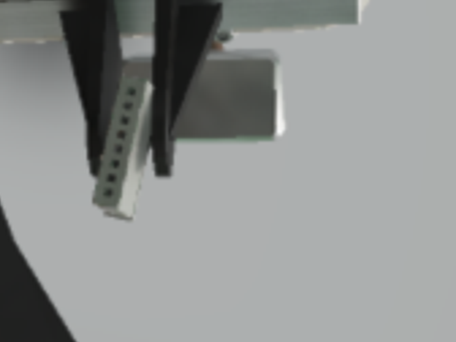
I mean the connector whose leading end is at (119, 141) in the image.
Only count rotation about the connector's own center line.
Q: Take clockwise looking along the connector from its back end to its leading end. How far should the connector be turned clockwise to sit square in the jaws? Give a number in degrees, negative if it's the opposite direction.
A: +13
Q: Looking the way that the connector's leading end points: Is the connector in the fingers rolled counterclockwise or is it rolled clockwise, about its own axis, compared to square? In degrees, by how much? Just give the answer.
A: counterclockwise, 13°
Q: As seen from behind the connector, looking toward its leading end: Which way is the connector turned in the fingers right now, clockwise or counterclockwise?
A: counterclockwise
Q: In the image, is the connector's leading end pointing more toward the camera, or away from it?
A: toward
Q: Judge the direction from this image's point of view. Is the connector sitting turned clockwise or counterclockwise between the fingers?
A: clockwise
